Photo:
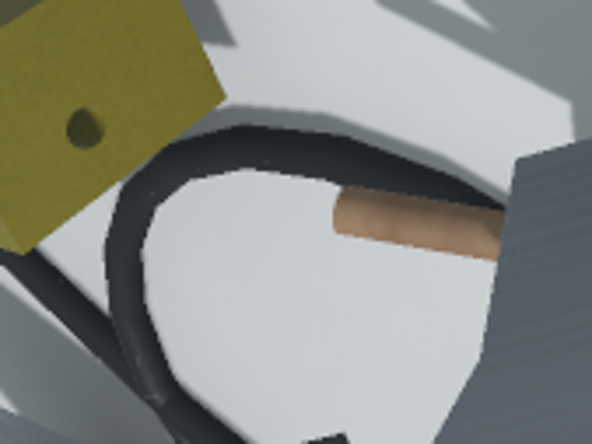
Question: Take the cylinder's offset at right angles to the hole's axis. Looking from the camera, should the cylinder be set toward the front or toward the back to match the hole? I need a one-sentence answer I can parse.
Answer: It should be set toward the front.
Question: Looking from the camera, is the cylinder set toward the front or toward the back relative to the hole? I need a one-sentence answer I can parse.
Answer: It is set toward the back.
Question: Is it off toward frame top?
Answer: No
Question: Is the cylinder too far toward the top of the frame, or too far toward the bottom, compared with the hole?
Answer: Too far toward the bottom
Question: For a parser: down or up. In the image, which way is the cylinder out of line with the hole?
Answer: down
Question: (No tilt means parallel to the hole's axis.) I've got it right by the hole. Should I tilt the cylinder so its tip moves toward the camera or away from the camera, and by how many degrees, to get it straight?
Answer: Tip away from the camera, 28°
